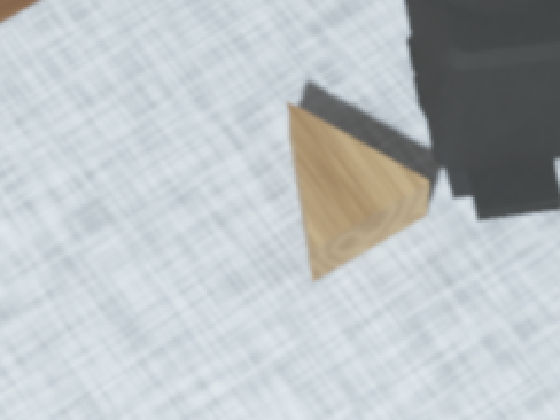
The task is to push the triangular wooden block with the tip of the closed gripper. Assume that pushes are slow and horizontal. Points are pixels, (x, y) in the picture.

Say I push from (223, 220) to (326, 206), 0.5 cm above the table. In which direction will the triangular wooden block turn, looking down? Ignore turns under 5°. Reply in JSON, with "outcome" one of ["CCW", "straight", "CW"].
{"outcome": "straight"}
